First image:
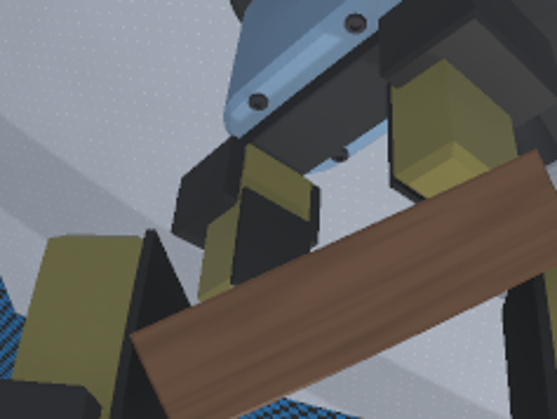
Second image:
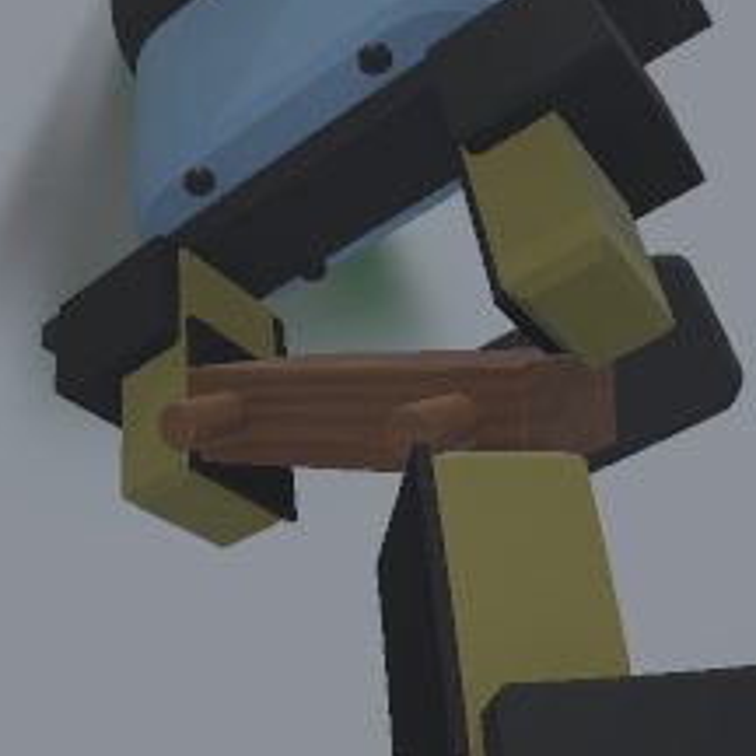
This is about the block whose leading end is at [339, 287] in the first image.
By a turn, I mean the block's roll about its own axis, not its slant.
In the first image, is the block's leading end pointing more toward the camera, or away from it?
Away
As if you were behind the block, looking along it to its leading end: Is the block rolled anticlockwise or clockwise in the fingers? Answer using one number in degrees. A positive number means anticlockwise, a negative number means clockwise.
+25
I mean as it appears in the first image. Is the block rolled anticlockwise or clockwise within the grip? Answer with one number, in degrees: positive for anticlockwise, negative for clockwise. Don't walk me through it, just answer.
+25
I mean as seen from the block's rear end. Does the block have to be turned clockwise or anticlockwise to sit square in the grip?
Clockwise
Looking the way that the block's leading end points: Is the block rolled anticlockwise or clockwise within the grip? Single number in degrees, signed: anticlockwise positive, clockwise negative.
+25
